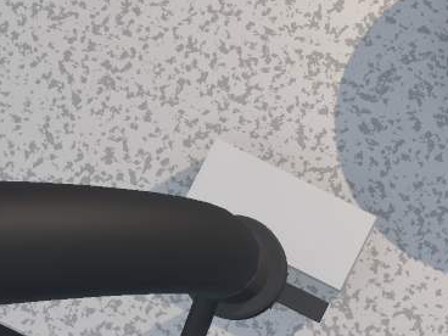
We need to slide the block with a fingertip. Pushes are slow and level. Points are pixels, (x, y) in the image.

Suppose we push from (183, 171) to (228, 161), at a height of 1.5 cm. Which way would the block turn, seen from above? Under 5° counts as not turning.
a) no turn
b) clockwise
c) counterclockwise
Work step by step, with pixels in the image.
In the image, it goes mostly right.
The center of mass is at (279, 216).
The push's line passes above the center of mass.
Pushing right, above the center of mass, turns it clockwise.
Answer: b
